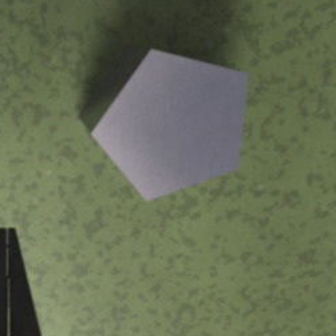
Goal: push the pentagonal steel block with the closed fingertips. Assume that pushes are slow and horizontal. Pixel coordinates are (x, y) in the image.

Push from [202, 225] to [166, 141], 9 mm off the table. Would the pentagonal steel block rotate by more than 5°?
No.
